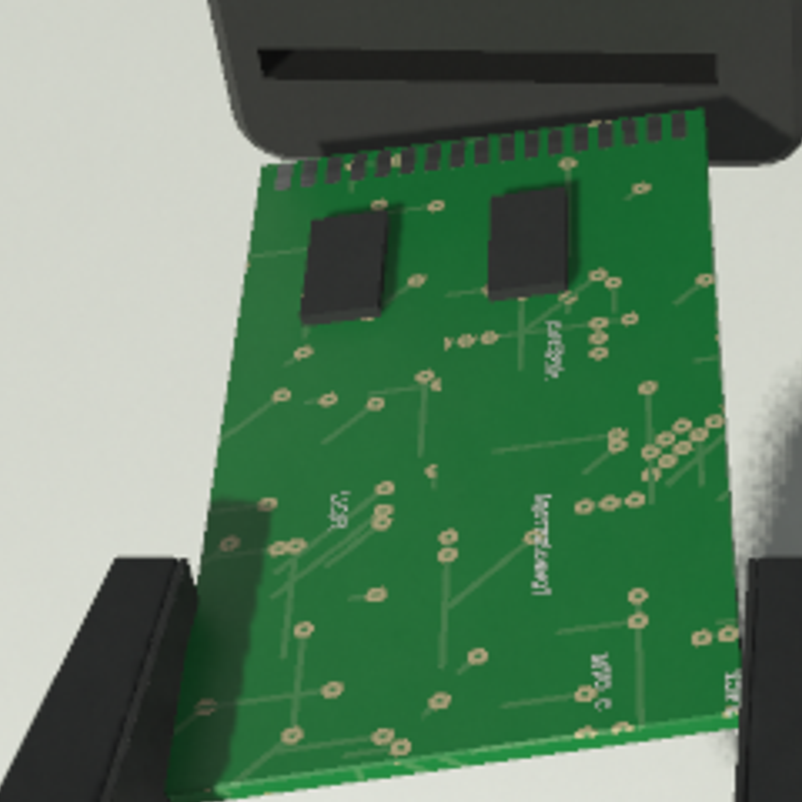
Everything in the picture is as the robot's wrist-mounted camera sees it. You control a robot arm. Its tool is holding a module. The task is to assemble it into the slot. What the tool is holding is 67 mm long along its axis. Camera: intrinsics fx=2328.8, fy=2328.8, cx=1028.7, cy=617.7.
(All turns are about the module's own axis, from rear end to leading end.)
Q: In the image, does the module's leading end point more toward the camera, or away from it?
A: away

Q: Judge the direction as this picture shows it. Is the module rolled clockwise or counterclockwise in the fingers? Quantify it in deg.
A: counterclockwise, 6 deg

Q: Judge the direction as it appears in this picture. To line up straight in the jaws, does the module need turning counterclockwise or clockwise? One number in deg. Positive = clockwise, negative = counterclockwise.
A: 6

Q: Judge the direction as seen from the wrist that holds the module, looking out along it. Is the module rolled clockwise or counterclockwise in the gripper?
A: counterclockwise
